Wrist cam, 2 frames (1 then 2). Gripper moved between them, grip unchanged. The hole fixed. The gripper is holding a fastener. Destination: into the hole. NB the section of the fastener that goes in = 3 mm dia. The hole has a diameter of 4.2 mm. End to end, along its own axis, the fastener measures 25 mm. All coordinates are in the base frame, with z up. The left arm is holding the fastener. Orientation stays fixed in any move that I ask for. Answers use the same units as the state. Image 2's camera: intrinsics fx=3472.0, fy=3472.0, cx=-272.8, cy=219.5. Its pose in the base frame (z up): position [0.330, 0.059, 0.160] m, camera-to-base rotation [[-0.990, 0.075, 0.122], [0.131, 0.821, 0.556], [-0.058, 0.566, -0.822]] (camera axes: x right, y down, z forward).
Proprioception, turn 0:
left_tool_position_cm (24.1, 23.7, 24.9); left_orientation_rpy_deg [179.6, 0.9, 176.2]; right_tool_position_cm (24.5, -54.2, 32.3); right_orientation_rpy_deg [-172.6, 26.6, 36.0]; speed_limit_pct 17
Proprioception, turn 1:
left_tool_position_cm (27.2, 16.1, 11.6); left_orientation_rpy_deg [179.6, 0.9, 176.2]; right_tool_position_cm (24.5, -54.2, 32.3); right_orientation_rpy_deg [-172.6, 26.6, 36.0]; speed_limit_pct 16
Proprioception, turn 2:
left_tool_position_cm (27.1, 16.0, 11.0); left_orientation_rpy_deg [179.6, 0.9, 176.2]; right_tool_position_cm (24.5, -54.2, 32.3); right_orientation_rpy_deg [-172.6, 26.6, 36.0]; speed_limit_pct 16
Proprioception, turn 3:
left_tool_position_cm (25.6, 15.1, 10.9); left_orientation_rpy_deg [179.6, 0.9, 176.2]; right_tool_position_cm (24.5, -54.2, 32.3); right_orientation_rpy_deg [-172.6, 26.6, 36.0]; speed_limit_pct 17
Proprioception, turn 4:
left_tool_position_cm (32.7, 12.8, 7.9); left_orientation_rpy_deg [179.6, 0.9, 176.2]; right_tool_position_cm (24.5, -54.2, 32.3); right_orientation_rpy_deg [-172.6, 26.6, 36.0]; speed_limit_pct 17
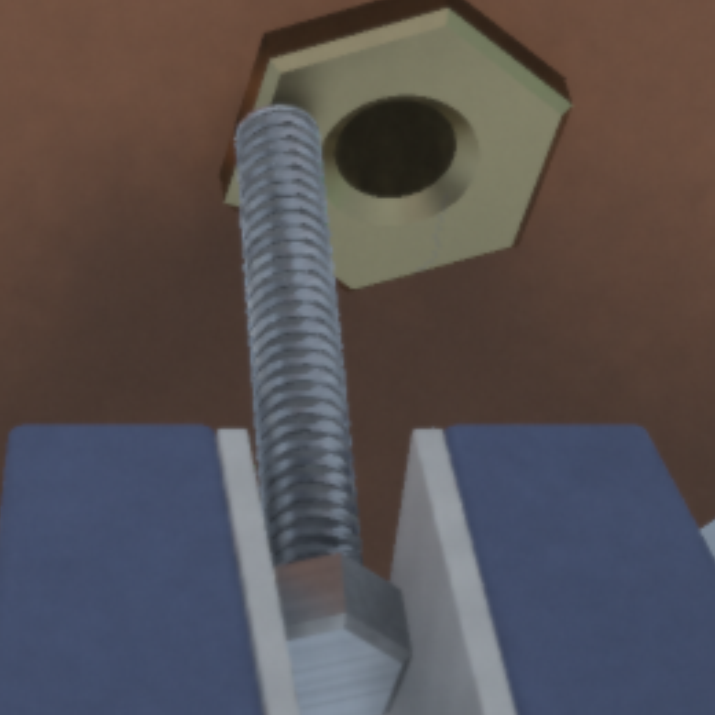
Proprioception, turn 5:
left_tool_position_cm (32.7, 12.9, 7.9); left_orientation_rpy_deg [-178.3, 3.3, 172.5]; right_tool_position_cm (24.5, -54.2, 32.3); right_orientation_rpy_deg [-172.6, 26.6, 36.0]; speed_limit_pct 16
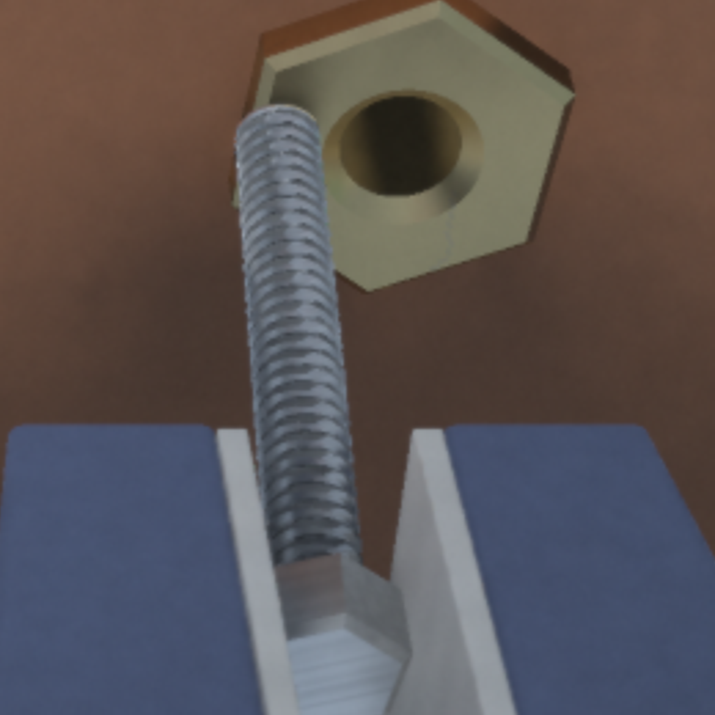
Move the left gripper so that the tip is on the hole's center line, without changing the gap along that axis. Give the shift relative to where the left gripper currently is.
(-0.4, 0.2, 0.0)
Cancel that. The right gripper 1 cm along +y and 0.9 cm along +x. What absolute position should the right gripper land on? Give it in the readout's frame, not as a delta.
(25.4, -53.2, 32.3)
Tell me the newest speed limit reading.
16%
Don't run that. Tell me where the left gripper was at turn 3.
(25.6, 15.1, 10.9)
